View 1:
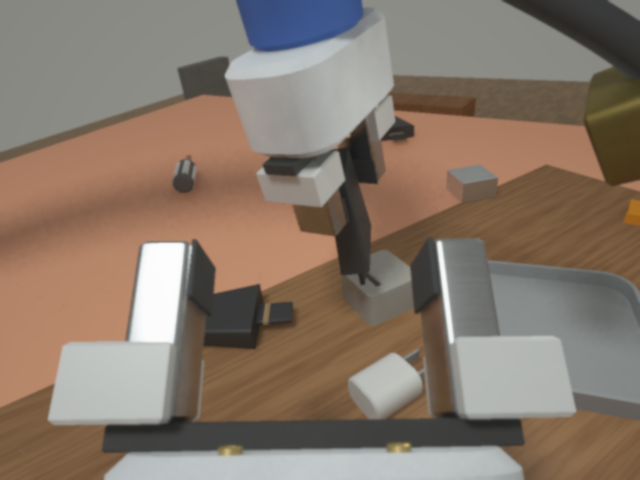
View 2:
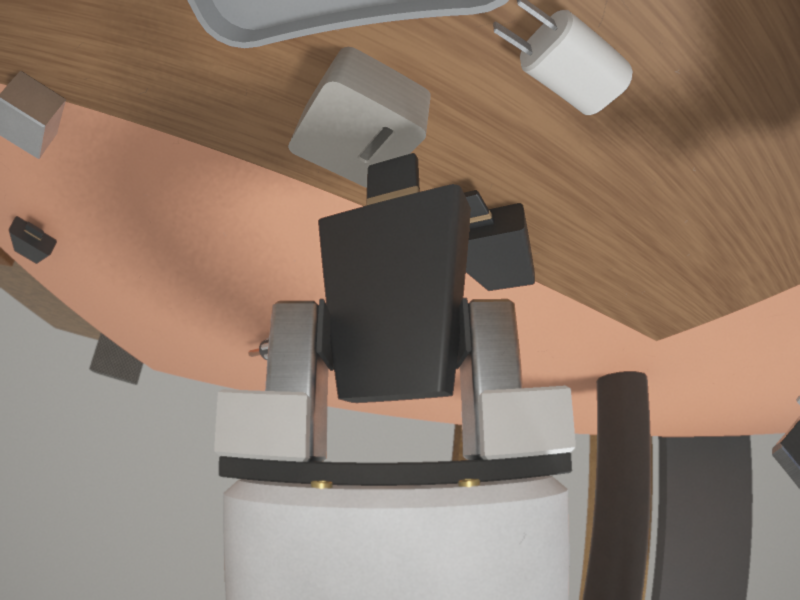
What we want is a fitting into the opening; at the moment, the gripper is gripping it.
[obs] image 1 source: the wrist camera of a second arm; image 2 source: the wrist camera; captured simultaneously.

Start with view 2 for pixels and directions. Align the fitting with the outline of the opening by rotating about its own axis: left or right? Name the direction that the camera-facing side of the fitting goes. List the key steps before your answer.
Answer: Across its leading end, its midline runs from x=369, y=168 to x=415, y=155
Matched to the opening, that would run from x=379, y=174 to x=406, y=147
So it's rolled about 35° right
Final answer: left
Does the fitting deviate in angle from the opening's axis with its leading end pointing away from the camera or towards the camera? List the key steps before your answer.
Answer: Leading end at x=392, y=161
50 mm back along its center line: x=393, y=286
If it were straight, that would be at x=371, y=279
The difference has a component of 4.2 px away from the camera
At about 1.57 px/mm, that's 4.2 / 1.57 = 2.7 mm
Its rear end leans asin(2.7 / 50) = 3° that way, so its leading end points towards the camera
Final answer: towards
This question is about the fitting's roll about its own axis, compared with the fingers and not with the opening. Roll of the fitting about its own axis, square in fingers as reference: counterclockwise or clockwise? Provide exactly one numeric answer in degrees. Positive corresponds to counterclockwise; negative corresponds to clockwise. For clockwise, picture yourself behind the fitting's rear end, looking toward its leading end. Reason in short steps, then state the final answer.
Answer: Across its leading end, its midline runs from x=369, y=168 to x=415, y=155
Square in the fingers, that would run from x=367, y=162 to x=417, y=161
So it's rolled about 23° counterclockwise
Final answer: 23
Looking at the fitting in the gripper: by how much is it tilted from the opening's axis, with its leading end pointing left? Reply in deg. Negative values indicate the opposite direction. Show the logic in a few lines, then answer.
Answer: Leading end at x=392, y=161
50 mm back along its center line: x=393, y=286
If it were straight, that would be at x=371, y=279
The difference has a component of 23.5 px right
At about 3.29 px/mm, that's 23.5 / 3.29 = 7.1 mm
Its rear end leans asin(7.1 / 50) = 8° that way, so its leading end points left
Final answer: 8
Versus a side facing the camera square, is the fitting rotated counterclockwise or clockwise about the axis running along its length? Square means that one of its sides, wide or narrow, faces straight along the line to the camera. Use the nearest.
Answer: counterclockwise
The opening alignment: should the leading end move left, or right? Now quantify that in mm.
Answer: 7.4 mm left
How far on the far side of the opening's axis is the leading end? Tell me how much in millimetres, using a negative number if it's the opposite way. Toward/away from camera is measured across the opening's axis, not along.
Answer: 0.5
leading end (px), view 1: x=363, y=275
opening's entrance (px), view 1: x=370, y=277
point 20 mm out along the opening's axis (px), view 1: x=369, y=252
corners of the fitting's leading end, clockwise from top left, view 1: x=361, y=266, x=366, y=266, x=365, y=284, x=360, y=285
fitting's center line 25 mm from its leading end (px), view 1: x=356, y=245
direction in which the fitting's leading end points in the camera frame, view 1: [0.23, 0.79, 0.57]
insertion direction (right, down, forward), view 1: [0.10, 0.85, 0.52]
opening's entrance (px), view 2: x=375, y=145
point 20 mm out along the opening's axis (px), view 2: x=366, y=184
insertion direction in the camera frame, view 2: [0.12, -0.89, 0.44]
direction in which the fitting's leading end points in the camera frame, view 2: [-0.01, -0.93, 0.37]
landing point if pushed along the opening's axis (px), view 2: x=394, y=150
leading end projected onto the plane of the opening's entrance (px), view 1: x=363, y=283
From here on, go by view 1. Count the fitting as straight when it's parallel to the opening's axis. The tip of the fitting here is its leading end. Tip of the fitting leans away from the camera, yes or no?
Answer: Yes
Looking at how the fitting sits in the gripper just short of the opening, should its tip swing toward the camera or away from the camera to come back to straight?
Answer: Its tip should swing 5° toward the camera.
